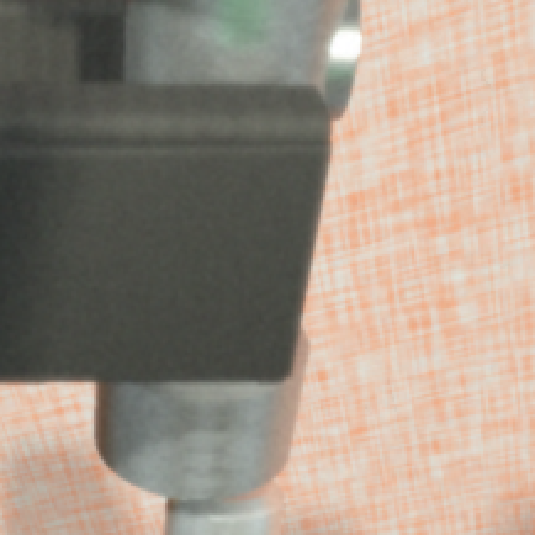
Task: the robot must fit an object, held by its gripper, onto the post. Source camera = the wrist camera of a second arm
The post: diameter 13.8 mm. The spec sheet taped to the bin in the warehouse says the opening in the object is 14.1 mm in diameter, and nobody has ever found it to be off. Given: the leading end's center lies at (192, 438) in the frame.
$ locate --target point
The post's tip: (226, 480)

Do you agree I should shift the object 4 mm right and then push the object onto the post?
Not yet. Swing the object's rear end 13° away from the camera, pivoting on its leading end. Then make that move, and slide it straight on.
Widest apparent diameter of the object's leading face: 197 px
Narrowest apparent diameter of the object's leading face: 119 px
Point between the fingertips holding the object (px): (282, 177)
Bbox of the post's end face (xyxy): [181, 460, 272, 501]
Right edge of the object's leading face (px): (290, 447)
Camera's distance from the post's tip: 12.2 cm
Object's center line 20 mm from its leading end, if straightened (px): (205, 258)
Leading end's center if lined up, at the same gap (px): (230, 439)
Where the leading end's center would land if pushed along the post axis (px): (188, 479)
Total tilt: 13°
